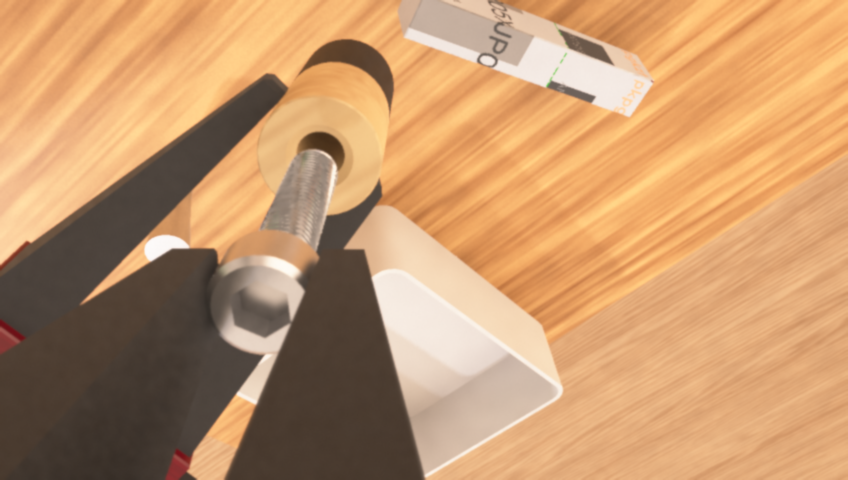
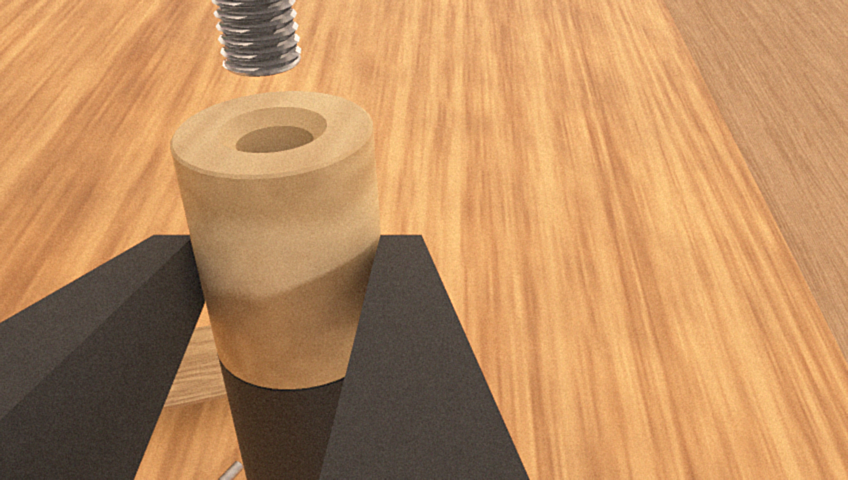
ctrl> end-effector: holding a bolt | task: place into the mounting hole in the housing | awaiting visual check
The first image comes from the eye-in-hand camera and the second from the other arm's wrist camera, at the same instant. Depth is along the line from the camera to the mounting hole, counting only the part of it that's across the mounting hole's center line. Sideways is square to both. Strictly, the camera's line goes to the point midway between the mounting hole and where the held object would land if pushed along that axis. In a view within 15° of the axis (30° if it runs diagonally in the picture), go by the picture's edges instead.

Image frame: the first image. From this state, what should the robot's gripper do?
It's lined up and straight, so guide it straight in.
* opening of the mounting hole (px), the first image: [319, 157]
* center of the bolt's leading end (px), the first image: [313, 171]
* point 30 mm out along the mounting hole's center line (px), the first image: [298, 209]
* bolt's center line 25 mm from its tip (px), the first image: [295, 218]
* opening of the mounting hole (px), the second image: [272, 128]
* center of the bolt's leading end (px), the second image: [263, 63]
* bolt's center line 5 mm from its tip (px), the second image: [257, 25]
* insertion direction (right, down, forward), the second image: [0.02, 0.84, 0.54]
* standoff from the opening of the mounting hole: 9.0 mm
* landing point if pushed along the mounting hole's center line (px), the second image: [272, 128]
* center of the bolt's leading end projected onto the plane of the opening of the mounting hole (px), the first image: [319, 157]
